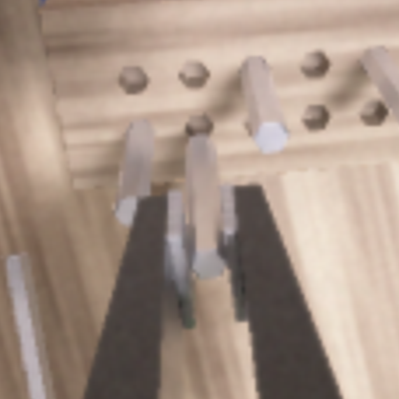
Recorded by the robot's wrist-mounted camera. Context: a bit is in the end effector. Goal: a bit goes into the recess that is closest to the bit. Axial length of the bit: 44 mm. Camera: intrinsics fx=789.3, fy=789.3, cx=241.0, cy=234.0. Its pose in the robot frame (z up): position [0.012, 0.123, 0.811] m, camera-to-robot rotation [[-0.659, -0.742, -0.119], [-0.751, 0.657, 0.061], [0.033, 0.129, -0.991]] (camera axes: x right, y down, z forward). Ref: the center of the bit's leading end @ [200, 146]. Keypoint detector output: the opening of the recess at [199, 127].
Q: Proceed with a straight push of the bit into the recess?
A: Not yet. Turn the bit 2° clockwise, as seen from its back end. Then guide it straight in.
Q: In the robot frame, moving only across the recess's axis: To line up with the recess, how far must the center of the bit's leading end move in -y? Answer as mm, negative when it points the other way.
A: -0.1
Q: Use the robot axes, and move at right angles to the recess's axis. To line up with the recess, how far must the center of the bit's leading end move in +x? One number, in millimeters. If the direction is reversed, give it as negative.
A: 0.0
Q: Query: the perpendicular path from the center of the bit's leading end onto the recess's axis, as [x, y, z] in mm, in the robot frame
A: [0.0, 0.1, 0.0]
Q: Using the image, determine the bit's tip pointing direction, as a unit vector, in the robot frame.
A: [0.33, -0.23, -0.92]
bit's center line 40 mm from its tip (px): [207, 252]
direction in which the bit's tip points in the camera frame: [-0.07, -0.51, 0.85]
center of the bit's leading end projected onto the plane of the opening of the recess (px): [199, 127]
